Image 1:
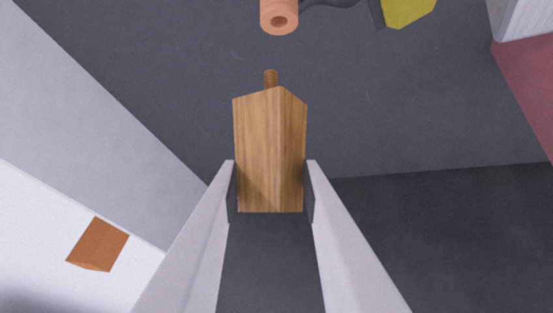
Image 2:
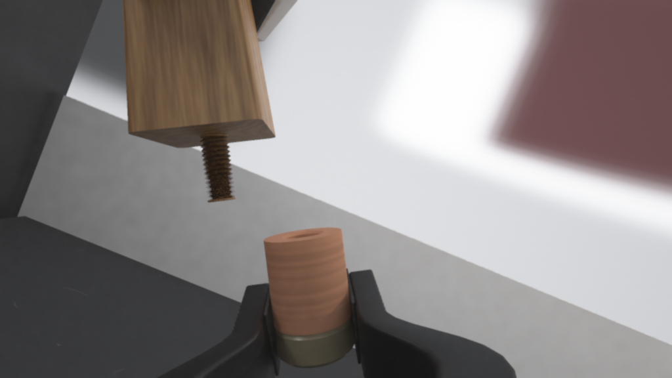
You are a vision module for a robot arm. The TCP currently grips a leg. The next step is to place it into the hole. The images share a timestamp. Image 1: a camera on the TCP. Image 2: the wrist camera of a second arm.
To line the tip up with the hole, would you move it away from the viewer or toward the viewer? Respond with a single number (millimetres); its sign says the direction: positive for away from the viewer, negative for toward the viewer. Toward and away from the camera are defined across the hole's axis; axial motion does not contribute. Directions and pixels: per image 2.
-22
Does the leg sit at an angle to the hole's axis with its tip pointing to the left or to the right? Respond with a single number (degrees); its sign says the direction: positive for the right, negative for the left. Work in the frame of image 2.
0
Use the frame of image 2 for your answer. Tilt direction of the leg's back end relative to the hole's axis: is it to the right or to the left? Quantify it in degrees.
0 degrees
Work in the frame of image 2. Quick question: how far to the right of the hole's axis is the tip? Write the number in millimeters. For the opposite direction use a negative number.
-19
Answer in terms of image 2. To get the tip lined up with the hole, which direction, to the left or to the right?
Right
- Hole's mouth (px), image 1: (279, 23)
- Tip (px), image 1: (270, 72)
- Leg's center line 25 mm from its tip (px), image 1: (270, 113)
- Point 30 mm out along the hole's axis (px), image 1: (279, 81)
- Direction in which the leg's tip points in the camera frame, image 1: [0.00, -0.98, 0.19]
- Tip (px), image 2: (222, 200)
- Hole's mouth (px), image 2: (303, 234)
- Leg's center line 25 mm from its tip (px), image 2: (211, 113)
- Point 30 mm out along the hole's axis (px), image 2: (287, 105)
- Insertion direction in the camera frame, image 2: [0.12, 0.99, 0.01]
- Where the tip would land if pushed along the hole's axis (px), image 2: (226, 235)
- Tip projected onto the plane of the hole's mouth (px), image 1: (270, 57)
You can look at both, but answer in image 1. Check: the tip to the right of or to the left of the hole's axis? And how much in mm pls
Left, 4 mm
